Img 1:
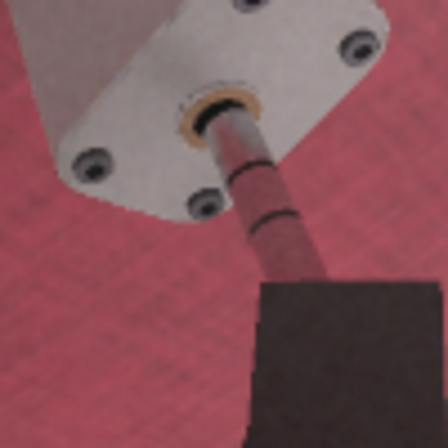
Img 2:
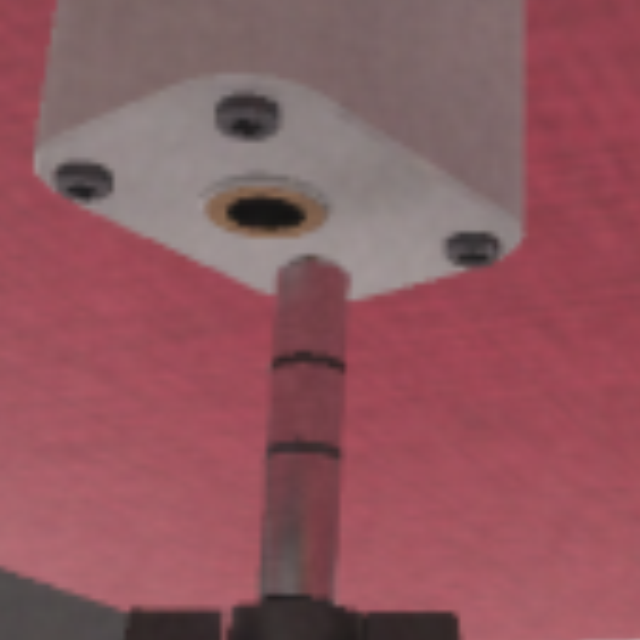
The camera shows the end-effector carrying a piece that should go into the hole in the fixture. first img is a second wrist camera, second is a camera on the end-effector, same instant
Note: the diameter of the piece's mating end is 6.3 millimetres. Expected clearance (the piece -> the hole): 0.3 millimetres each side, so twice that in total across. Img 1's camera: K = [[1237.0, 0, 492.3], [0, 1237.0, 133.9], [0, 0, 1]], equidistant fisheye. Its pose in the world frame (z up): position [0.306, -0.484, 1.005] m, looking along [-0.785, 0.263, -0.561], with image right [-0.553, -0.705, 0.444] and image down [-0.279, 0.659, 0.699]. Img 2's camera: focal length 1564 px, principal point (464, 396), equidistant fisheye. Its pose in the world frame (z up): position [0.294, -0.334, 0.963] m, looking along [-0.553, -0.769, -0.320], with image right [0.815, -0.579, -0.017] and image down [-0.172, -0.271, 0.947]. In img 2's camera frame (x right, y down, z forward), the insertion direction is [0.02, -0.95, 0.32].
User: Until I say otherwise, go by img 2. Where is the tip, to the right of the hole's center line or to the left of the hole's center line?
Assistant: right
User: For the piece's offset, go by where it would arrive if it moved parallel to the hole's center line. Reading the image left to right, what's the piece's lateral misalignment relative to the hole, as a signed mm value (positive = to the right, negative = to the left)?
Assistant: +4.4 mm
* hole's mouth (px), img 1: (220, 119)
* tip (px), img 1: (227, 123)
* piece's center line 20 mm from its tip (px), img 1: (286, 253)
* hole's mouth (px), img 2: (265, 213)
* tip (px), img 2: (313, 266)
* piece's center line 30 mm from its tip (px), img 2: (296, 614)
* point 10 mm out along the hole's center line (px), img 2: (258, 321)
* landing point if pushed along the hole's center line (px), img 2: (316, 215)
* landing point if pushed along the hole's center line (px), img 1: (215, 95)
